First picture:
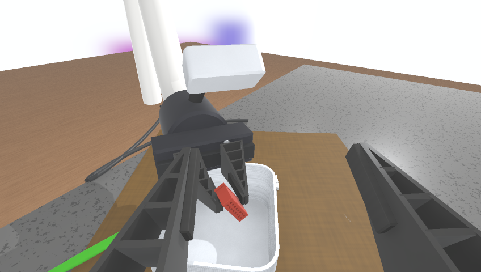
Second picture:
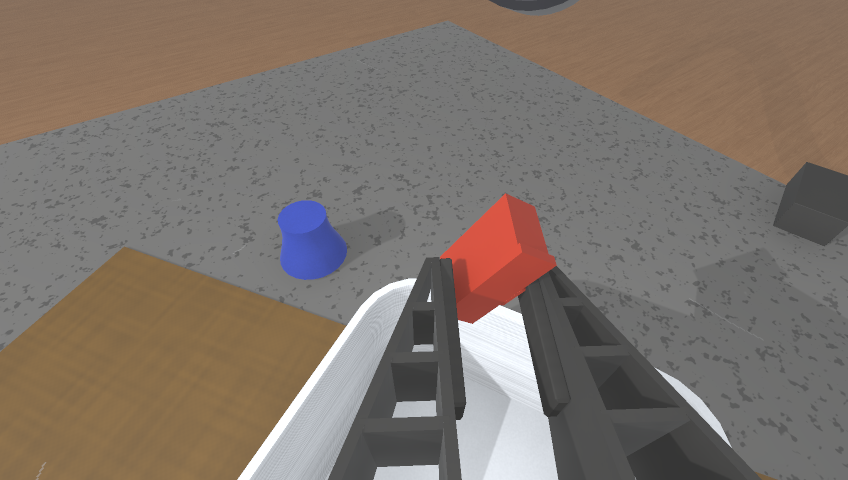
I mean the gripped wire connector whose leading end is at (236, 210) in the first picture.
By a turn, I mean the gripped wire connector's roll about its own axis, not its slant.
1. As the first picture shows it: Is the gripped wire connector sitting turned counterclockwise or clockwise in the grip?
counterclockwise
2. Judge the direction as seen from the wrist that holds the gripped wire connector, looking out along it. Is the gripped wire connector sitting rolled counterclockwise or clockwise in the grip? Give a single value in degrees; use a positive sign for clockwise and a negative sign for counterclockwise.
+31
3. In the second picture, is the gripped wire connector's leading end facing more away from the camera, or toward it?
away
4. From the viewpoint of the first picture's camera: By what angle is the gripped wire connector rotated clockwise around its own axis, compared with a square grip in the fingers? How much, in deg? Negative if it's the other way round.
-31
